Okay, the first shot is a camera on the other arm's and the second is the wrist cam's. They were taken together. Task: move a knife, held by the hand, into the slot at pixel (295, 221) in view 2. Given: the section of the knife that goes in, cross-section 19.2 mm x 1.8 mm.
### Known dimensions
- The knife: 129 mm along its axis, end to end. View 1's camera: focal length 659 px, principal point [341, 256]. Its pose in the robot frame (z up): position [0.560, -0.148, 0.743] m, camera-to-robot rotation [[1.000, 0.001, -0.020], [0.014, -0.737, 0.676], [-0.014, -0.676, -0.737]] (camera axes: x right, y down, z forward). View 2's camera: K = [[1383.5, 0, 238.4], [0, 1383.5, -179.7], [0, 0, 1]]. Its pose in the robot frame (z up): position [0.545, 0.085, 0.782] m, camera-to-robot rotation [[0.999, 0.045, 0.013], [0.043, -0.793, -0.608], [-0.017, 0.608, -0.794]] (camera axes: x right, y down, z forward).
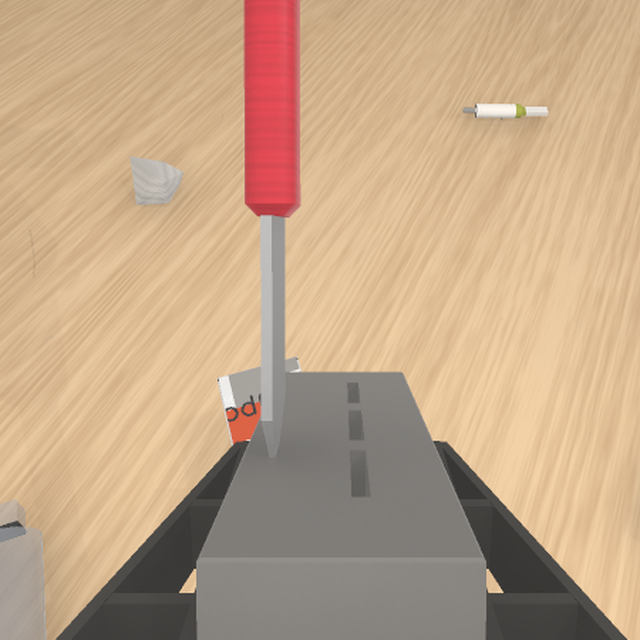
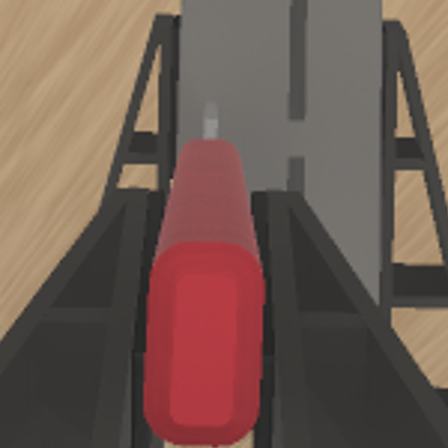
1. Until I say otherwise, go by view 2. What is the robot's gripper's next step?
Move the knife 14.1 mm right and 9.7 mm down in the image. Then slide it straight in.
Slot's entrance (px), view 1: [359, 471]
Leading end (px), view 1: [274, 450]
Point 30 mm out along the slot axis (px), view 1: [359, 281]
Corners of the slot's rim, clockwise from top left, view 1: [349, 450], [365, 450], [370, 497], [351, 497]
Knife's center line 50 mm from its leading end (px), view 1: [273, 159]
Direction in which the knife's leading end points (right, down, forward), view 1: [0.00, 1.00, 0.04]
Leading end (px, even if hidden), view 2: [208, 160]
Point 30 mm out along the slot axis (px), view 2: [307, 252]
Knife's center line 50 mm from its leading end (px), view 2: [207, 201]
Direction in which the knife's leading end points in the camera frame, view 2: [-0.02, 0.14, 0.99]
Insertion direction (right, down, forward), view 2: [-0.02, 0.14, 0.99]
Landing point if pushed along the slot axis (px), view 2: [208, 160]
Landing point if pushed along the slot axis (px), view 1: [274, 451]
